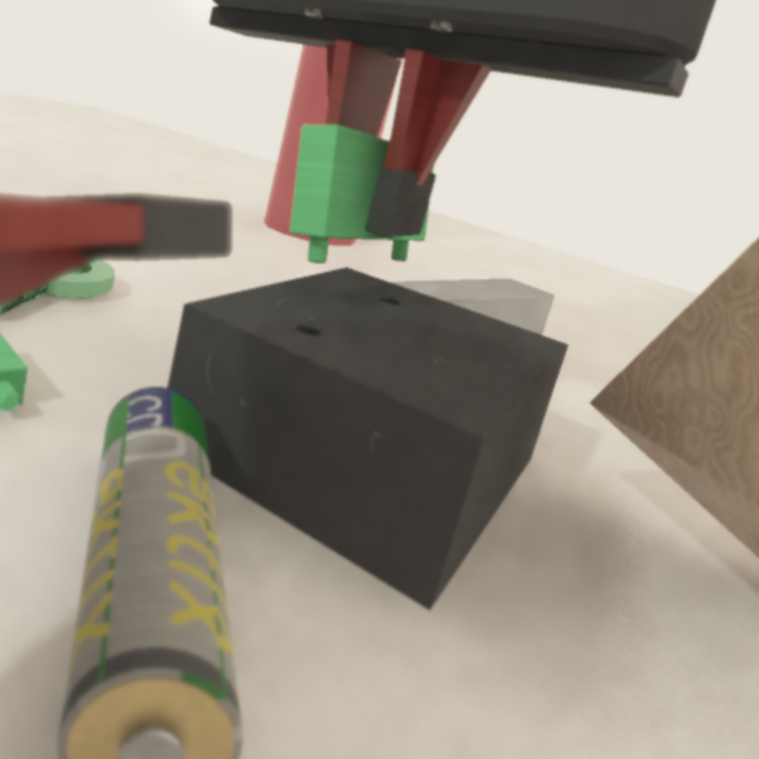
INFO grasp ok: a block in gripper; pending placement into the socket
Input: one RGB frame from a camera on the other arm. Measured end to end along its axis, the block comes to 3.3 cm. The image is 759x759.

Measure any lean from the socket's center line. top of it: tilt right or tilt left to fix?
right
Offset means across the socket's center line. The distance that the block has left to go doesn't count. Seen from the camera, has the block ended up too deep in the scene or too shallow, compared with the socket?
Too deep
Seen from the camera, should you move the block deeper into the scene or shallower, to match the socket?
Shallower
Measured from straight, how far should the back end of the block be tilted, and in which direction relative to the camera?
7°, toward the camera
